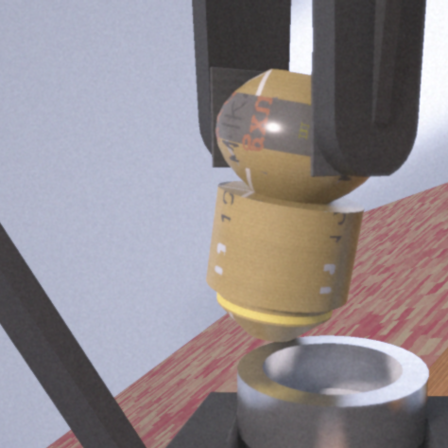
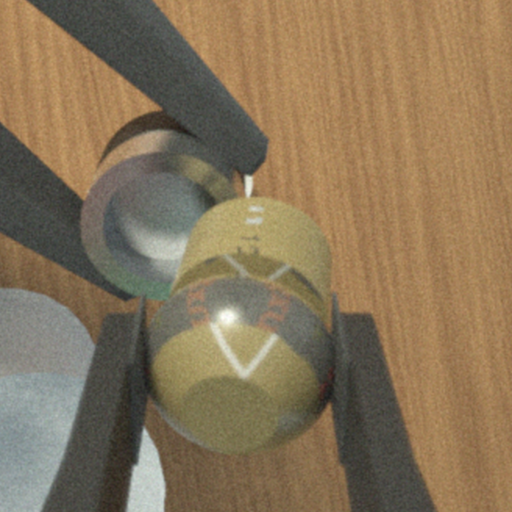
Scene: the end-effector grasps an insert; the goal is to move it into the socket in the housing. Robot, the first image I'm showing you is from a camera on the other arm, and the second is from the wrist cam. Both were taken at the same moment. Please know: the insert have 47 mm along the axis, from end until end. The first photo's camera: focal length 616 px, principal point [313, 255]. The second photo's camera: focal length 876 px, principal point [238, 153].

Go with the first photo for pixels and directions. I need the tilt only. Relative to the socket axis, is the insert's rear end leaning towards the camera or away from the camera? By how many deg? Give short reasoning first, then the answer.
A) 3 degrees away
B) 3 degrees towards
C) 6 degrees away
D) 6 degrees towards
If it were straight, the insert would be seen about 72° from end-on
It's seen about 69° from end-on
Its rear end leans 72 - 69 = 3° towards the camera, so its tip points away from the camera
Answer: B

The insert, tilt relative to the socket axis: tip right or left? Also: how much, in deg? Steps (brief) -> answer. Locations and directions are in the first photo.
Tip at [270, 331]
30 mm back along its center line: [294, 175]
If it were straight, that would be at [270, 172]
The difference has a component of 24.7 px right
At about 5.57 px/mm, that's 24.7 / 5.57 = 4.4 mm
Its rear end leans asin(4.4 / 30) = 8° that way, so its tip points left
Answer: left, 8 degrees

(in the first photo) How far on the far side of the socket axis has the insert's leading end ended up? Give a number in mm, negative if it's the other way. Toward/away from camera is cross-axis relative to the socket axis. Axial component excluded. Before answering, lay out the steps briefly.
The first photo: tip at [270, 331], socket at [332, 365]
The second photo: tip at [263, 234], socket at [163, 228]
Let g be the gap along the axis, d the offset away from the first photo's camera, and s the offset to the right in the first photo
s ≈ -11.1 mm
In the first photo it looks 6.1 mm out along the axis: 0.93 g + 0.36 d + 0.02 s = 6.1
In the second photo it looks 18.7 mm across the axis (right is positive): 0.89 d - 0.46 s = 18.7
Solving: g = 0.9 mm, d = 15.3 mm
Answer: 15.3
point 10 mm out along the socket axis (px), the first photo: [333, 307]
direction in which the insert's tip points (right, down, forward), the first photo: [-0.16, 0.96, 0.23]
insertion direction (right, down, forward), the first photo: [-0.01, 0.98, 0.19]
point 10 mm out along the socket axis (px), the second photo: [159, 254]
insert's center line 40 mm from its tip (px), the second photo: [236, 379]
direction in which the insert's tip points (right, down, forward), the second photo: [0.13, -0.46, 0.88]
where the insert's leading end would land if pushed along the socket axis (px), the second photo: [263, 232]
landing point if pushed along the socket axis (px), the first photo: [270, 336]
